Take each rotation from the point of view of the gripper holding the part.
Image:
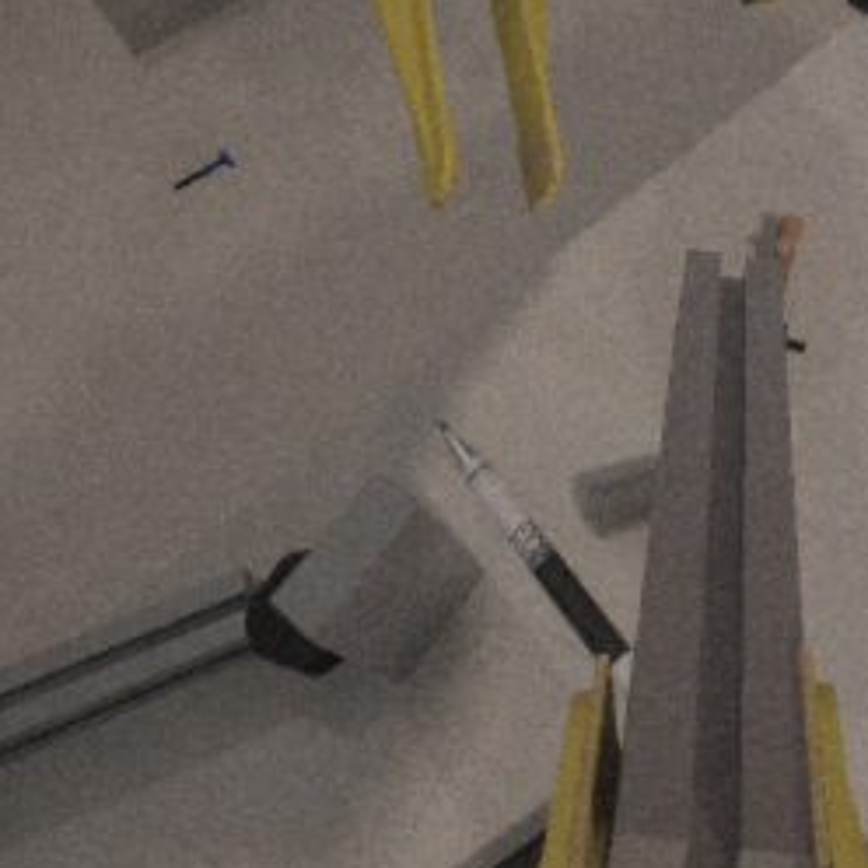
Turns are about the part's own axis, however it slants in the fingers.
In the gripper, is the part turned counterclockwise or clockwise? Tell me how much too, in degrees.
Clockwise, 10.6°
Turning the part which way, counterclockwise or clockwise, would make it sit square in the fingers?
Counterclockwise
